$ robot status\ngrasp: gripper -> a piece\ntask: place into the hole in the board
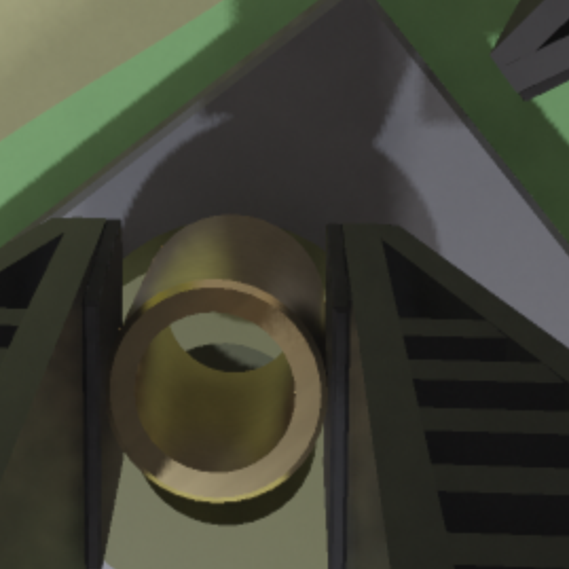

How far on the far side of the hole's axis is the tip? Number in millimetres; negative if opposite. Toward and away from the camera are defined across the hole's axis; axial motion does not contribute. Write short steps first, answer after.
Tip at (232, 306), hole at (224, 434)
Gap along the axis ≈ 6.3 mm
Pushed straight in, it lands at (235, 286)
Its miss has a component of 147.8 px towards the camera
Scale that way ≈ 12.73 px/mm
Offset = 147.8 / 12.73 = 11.6 mm
=> -11.6
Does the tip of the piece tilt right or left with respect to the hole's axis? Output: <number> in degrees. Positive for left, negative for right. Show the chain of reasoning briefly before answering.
Tip at (232, 306)
20 mm back along its center line: (217, 380)
If it were straight, that would be at (221, 384)
The difference has a component of 5.2 px left
At about 16.1 px/mm, that's 5.2 / 16.1 = 0.3 mm
Its back end leans asin(0.3 / 20) = 1° that way, so its tip points right
=> -1
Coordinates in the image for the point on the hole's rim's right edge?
(315, 448)
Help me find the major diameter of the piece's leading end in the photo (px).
186
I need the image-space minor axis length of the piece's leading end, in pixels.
181
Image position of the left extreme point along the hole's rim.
(133, 420)
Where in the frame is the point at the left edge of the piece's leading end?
(141, 293)
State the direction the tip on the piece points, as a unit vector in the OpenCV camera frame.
[0.10, -0.02, 0.99]
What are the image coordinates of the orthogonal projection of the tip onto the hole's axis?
(220, 461)
